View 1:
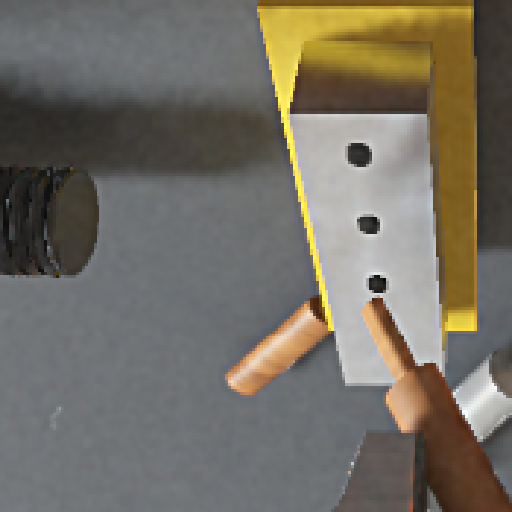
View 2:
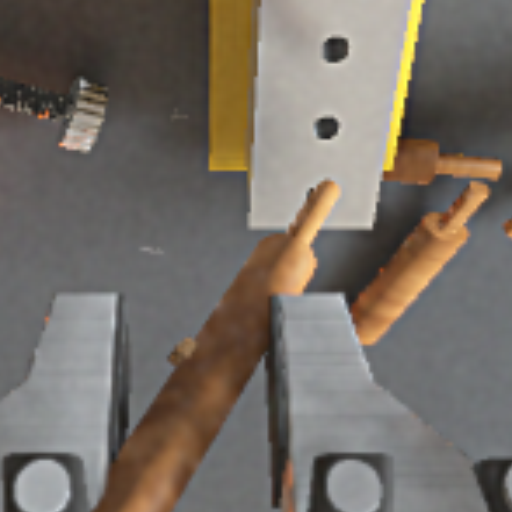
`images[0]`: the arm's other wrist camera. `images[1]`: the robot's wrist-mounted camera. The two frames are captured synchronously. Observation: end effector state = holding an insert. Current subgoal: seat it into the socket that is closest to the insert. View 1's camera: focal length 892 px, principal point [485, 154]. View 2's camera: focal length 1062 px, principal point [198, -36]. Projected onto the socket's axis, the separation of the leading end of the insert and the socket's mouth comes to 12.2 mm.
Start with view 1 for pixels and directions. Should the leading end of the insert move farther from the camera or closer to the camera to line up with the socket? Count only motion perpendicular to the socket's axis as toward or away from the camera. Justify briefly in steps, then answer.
View 1: tip at [371, 306], socket at [369, 224]
View 2: tip at [327, 190], socket at [326, 128]
Let g be the gap along the axis, d the offset away from view 1's camera, and s the offset to the right in view 1
s ≈ 1.6 mm
In view 1 it looks 11.0 mm out along the axis: 0.77 g + 0.64 d - 0.01 s = 11.0
In view 2 it looks 7.4 mm out along the axis: 0.76 g - 0.62 d - 0.2 s = 7.4
Solving: g = 12.2 mm, d = 2.5 mm
Final answer: Closer
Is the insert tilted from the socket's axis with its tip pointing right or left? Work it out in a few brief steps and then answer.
Tip at [371, 306]
20 mm back along its center line: [437, 433]
If it were straight, that would be at [356, 443]
The difference has a component of 80.5 px right
At about 8.15 px/mm, that's 80.5 / 8.15 = 9.9 mm
Its back end leans asin(9.9 / 20) = 30° that way, so its tip points left
Final answer: Left
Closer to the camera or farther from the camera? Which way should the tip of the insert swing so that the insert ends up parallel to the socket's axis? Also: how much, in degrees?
Farther, 3 degrees
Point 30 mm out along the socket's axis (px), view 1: [346, 416]
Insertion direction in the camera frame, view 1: [0.00, -0.71, 0.70]
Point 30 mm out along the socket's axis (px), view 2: [351, 337]
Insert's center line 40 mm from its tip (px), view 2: [158, 459]
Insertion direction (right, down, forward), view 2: [0.00, -0.64, 0.77]
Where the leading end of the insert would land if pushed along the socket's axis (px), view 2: [318, 114]
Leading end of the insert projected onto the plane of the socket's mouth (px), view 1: [379, 236]
